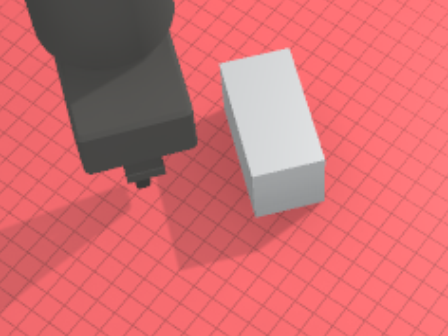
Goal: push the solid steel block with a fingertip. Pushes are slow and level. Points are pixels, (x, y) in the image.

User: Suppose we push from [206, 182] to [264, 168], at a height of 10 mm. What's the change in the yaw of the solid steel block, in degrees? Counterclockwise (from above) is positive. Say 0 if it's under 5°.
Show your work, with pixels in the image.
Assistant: In the image, it goes mostly right.
The center of mass is at [272, 132]. Projected to the push's height, it's at [272, 143].
The push's line passes below the center of mass.
Pushing right, below the center of mass, turns it counterclockwise.
Answer: 10
